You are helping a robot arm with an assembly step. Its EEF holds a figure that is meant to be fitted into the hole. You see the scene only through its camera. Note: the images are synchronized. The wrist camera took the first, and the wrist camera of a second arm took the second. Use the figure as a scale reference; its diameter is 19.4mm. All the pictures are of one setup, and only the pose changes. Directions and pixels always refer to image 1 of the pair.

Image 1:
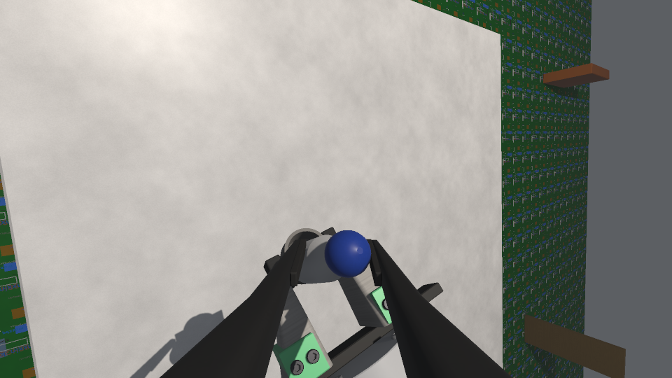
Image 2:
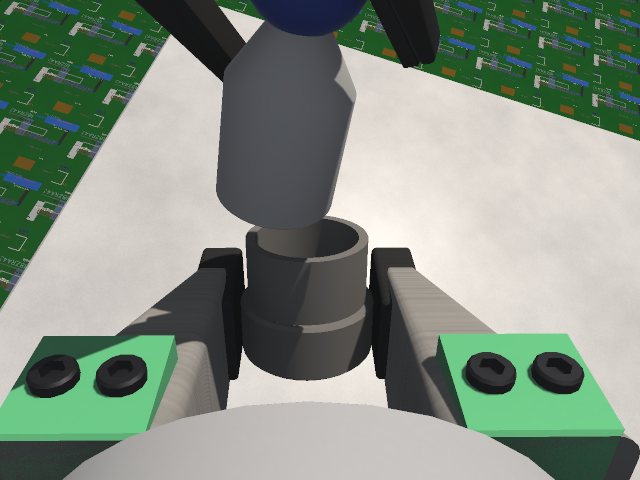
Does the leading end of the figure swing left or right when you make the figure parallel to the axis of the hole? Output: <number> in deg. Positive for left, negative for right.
-18.7
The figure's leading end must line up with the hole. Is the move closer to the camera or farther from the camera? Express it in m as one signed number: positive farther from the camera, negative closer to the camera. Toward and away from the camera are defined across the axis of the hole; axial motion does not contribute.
0.010
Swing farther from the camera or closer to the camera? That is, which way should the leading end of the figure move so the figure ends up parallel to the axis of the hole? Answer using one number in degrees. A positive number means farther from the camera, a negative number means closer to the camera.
-3.1
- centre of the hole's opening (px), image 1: [307, 248]
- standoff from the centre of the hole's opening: 0.011 m

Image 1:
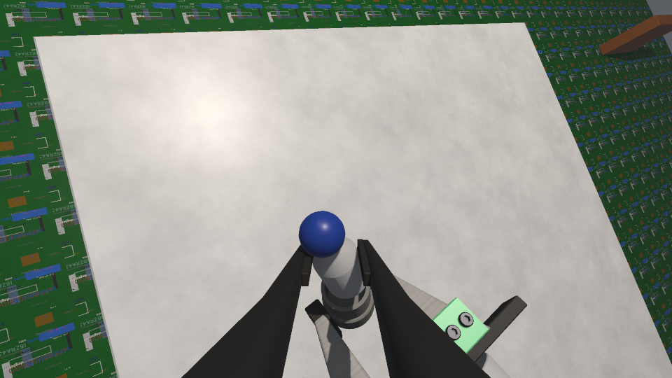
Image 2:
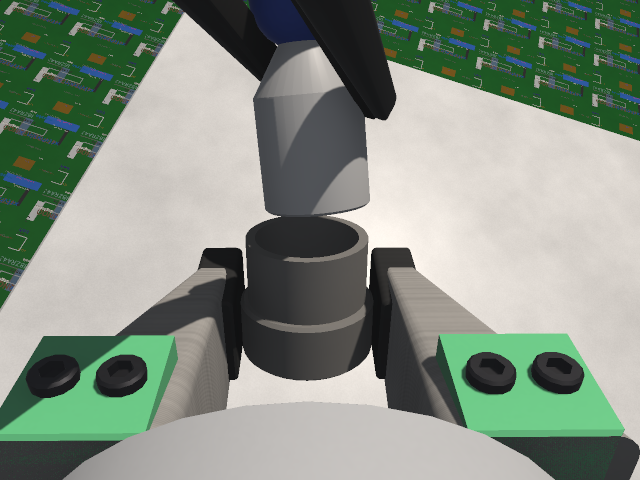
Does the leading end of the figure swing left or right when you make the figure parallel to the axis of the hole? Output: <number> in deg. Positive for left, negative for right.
8.5
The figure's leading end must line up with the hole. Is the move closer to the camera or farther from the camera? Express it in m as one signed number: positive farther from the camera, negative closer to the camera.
-0.001
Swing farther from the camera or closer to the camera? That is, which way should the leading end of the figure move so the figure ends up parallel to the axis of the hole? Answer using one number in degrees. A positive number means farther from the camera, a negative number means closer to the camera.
6.3
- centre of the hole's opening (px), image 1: [345, 286]
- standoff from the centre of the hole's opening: 0.006 m

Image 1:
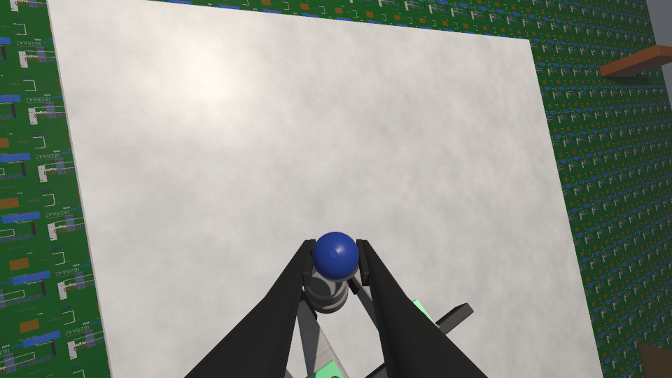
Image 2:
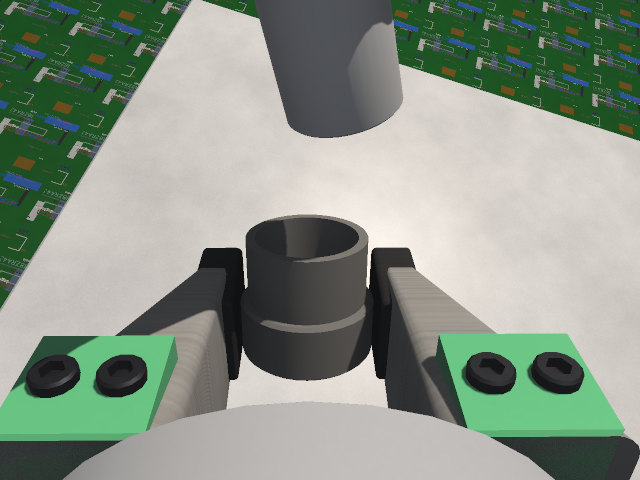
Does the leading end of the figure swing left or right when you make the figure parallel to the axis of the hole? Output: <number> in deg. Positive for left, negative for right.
3.7
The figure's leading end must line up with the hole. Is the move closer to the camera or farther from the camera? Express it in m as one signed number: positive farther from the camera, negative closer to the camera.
0.001
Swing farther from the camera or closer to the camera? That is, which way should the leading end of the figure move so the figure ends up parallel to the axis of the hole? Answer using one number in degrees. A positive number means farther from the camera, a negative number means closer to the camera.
-19.5
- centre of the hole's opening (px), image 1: [325, 277]
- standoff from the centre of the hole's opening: 0.025 m
